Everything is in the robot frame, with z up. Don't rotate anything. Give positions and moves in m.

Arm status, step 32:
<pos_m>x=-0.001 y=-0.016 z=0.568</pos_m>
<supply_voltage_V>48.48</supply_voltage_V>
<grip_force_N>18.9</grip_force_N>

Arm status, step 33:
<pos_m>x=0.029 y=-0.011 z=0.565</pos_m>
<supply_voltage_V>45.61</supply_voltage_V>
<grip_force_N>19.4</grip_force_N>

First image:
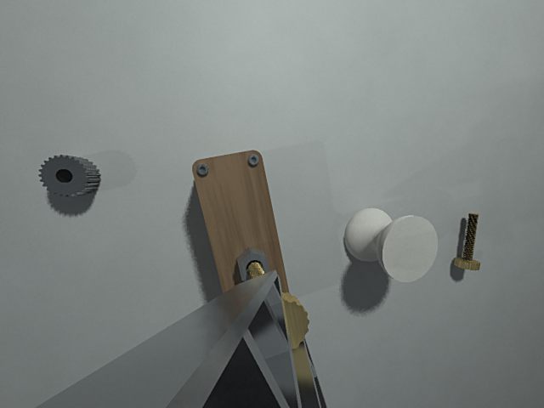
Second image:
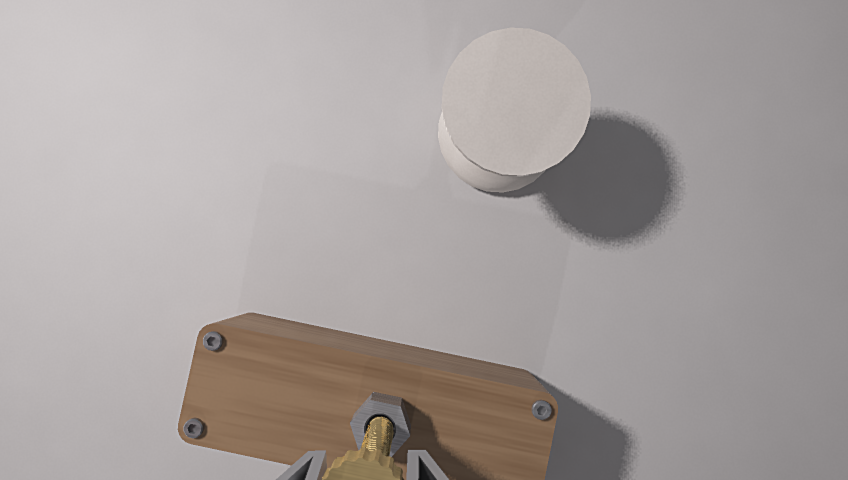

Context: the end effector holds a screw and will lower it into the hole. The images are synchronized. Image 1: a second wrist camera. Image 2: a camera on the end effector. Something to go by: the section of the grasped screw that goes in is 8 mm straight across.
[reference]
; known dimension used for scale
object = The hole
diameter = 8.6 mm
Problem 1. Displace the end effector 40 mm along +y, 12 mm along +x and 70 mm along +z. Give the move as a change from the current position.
x=0.012 y=0.040 z=0.070

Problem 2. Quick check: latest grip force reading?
19.4 N

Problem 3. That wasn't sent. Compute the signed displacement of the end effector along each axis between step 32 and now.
x=0.030 y=0.005 z=-0.003
